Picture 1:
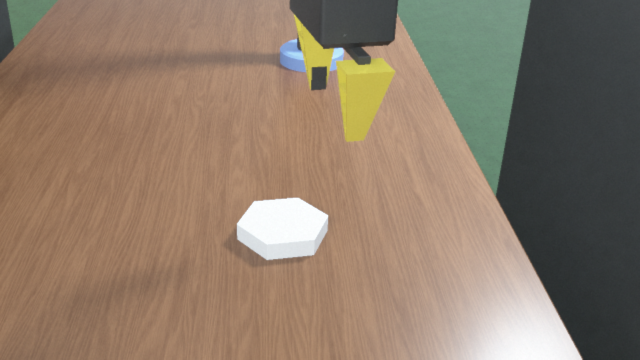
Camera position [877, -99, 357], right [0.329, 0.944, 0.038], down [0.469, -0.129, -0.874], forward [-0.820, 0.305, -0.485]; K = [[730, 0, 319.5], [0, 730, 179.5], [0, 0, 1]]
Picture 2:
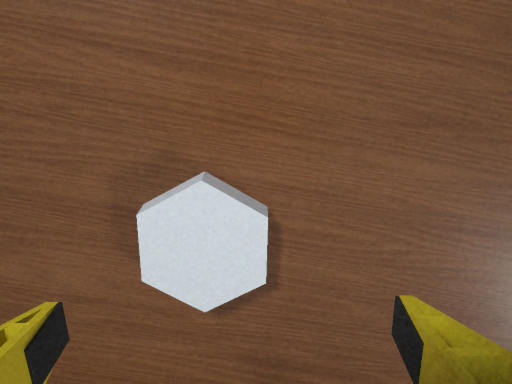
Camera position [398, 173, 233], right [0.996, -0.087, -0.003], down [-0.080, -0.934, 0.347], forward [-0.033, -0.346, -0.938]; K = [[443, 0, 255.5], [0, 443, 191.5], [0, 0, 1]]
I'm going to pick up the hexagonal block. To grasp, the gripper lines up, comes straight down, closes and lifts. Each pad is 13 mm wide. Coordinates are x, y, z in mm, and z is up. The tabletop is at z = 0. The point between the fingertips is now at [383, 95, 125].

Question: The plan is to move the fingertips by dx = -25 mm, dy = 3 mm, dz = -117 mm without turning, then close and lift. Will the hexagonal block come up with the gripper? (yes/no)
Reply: no

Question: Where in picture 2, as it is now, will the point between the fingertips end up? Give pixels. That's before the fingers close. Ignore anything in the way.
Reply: [195, 183]

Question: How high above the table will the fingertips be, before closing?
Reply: 7 mm

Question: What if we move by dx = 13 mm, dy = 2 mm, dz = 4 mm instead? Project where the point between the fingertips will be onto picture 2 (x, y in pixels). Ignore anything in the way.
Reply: [274, 318]

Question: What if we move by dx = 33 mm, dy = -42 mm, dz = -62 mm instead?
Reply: [320, 306]

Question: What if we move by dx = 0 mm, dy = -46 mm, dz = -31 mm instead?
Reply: [246, 366]
